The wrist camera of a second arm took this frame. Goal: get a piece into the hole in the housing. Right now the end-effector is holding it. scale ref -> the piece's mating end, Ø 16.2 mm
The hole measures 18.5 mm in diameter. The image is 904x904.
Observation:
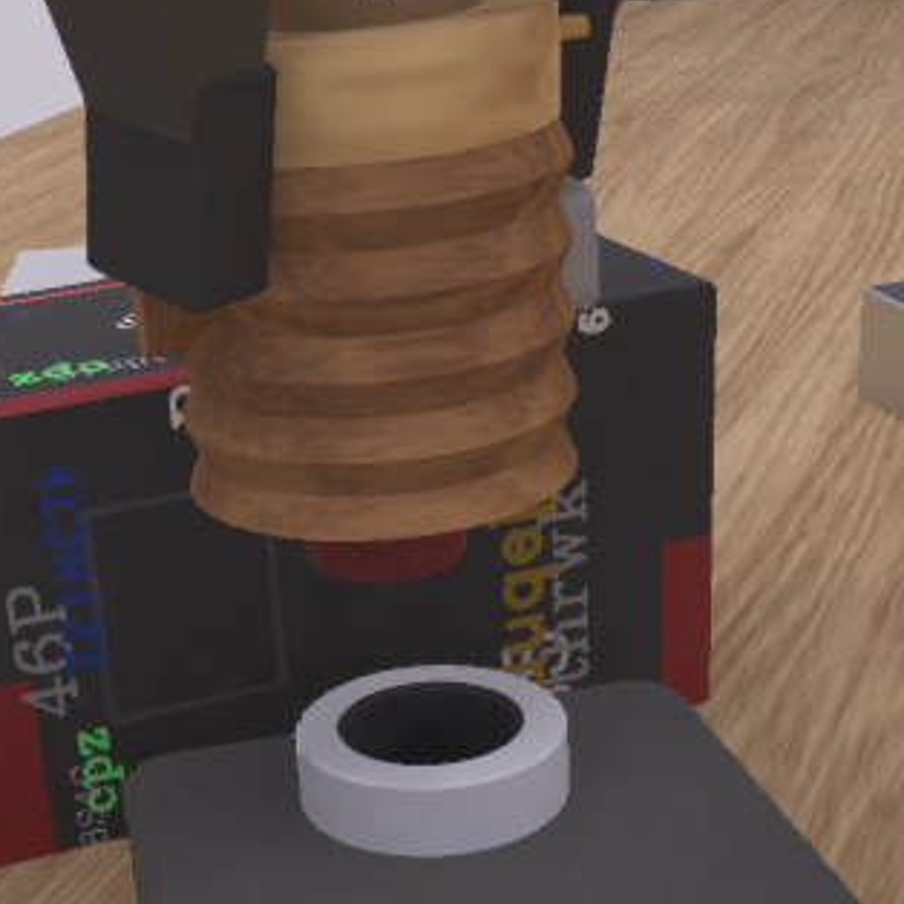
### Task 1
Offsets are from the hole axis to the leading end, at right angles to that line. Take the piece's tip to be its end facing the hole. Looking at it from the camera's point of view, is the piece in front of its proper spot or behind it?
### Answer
front
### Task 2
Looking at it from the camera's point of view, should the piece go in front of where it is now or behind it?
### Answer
behind
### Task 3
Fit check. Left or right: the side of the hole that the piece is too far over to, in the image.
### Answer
Left
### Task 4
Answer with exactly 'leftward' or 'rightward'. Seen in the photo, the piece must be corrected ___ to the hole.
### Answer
rightward
